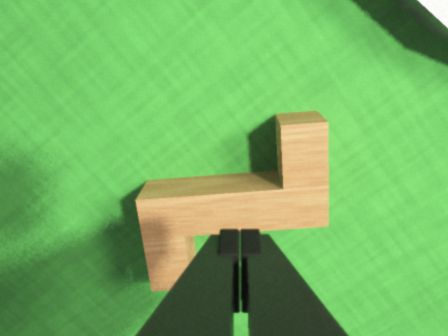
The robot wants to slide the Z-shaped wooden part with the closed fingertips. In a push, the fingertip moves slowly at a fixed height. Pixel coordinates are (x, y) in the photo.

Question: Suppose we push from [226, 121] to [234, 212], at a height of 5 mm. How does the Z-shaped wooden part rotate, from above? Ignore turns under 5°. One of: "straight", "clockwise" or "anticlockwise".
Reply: straight
